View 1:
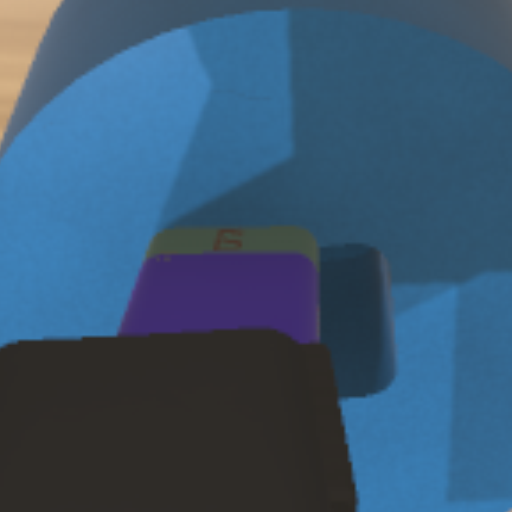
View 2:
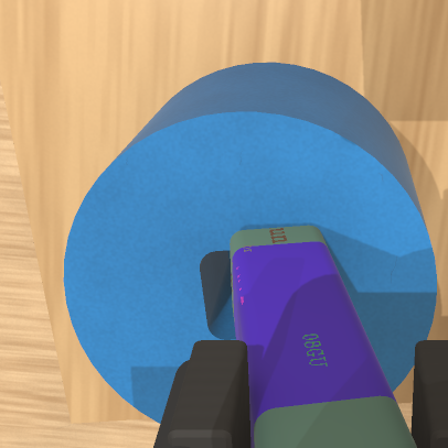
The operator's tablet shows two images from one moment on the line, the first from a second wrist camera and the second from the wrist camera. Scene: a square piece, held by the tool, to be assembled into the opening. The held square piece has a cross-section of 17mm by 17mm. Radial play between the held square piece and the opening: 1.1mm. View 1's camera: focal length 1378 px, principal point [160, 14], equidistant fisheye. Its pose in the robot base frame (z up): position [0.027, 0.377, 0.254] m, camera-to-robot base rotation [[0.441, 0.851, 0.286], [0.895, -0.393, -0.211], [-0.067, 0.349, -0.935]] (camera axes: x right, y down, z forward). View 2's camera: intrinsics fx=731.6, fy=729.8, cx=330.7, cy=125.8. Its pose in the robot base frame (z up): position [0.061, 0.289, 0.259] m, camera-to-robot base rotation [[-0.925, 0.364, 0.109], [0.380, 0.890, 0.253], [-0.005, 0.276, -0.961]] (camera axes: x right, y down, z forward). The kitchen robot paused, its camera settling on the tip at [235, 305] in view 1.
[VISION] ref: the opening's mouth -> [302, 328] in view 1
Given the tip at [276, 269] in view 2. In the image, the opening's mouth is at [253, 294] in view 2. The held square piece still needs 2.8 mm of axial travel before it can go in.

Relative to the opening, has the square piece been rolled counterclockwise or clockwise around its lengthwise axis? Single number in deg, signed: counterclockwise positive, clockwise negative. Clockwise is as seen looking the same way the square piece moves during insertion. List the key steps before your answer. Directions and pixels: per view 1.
Across its tip, its midline runs from [155, 306] to [315, 304]
Matched to the opening, that would run from [156, 312] to [314, 298]
So it's rolled about 4° clockwise
=> -4
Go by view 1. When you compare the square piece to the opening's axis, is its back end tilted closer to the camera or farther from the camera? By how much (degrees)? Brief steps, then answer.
Tip at [235, 305]
10 mm back along its center line: [228, 344]
If it were straight, that would be at [232, 362]
The difference has a component of 16.3 px closer to the camera
At about 8.69 px/mm, that's 16.3 / 8.69 = 1.9 mm
Its back end leans asin(1.9 / 10) = 11° that way, so its tip points farther from the camera
=> 11 degrees closer
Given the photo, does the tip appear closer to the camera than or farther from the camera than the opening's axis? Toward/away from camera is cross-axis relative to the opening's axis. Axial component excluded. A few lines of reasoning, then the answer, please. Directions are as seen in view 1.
View 1: tip at [235, 305], opening at [302, 328]
View 2: tip at [276, 269], opening at [253, 294]
Let g be the gap along the axis, d the offset away from view 1's camera, and s the offset to the right in view 1
s ≈ -6.9 mm
In view 1 it looks -2.6 mm out along the axis: 0.55 g + 0.83 d + 0.04 s = -2.6
In view 2 it looks 3.3 mm across the axis (right is positive): -0.98 d + 0.19 s = 3.3
Solving: g = 2.9 mm, d = -4.7 mm
=> Closer
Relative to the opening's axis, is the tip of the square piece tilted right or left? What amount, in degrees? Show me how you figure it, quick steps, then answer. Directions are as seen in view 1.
Tip at [235, 305]
10 mm back along its center line: [228, 344]
If it were straight, that would be at [232, 362]
The difference has a component of 3.8 px left
At about 10.56 px/mm, that's 3.8 / 10.56 = 0.4 mm
Its back end leans asin(0.4 / 10) = 2° that way, so its tip points right
=> 2 degrees right
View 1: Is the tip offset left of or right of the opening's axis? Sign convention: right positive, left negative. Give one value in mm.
-6.9
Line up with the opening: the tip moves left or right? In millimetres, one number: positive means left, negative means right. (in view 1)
-6.9
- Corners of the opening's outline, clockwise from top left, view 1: [199, 259], [387, 239], [399, 392], [222, 410]
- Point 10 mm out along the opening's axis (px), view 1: [304, 384]
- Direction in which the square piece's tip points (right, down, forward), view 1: [0.11, -0.17, 0.98]
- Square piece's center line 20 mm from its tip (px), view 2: [290, 322]
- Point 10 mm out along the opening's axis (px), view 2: [247, 322]
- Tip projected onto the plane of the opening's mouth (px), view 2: [277, 262]
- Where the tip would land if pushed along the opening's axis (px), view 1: [235, 290]
